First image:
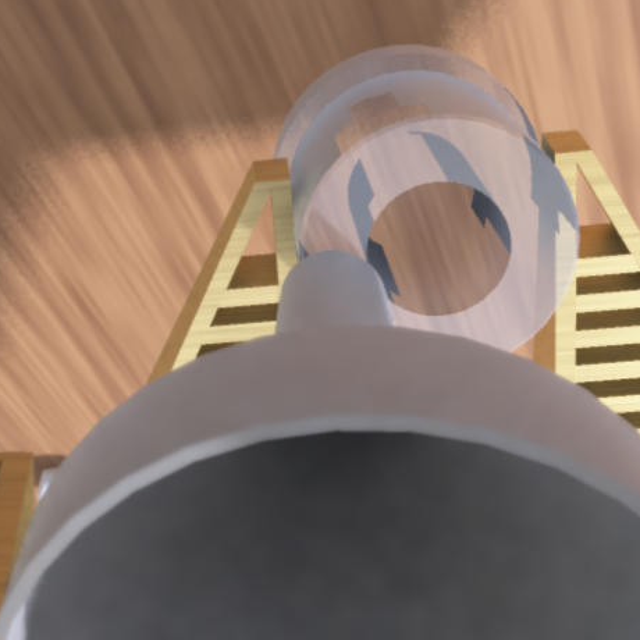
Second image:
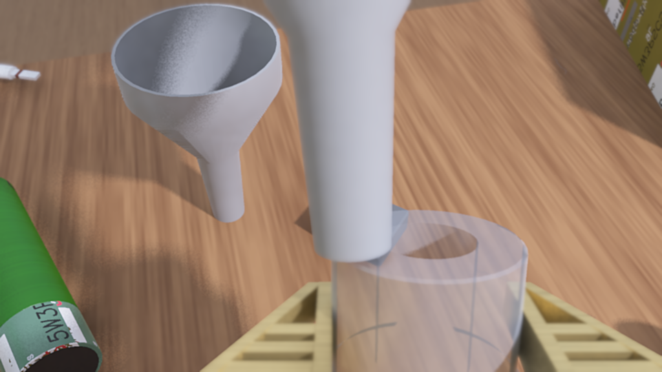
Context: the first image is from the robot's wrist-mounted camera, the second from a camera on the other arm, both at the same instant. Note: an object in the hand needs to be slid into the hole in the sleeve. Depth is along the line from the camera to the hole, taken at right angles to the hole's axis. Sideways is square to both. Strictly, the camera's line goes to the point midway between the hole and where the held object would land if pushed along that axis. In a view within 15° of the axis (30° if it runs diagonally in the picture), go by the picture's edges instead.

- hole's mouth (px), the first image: [438, 249]
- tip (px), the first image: [332, 298]
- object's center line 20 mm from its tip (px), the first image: [339, 395]
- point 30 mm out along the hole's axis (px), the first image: [505, 388]
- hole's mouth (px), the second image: [427, 239]
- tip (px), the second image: [352, 245]
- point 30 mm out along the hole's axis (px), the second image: [437, 11]
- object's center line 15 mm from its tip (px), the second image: [346, 132]
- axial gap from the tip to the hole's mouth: 0.6 mm
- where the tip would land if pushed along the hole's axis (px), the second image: [352, 250]
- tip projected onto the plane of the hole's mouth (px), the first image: [331, 296]

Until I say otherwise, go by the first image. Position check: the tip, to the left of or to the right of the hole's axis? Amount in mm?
10.9 mm left

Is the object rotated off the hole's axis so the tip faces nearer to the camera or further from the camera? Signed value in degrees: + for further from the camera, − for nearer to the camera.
0

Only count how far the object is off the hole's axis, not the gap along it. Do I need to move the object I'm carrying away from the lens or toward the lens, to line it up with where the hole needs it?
I need to move it toward the lens.

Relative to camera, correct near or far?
Near

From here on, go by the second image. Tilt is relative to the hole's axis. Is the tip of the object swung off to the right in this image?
Yes.

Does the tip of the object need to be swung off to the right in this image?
No.
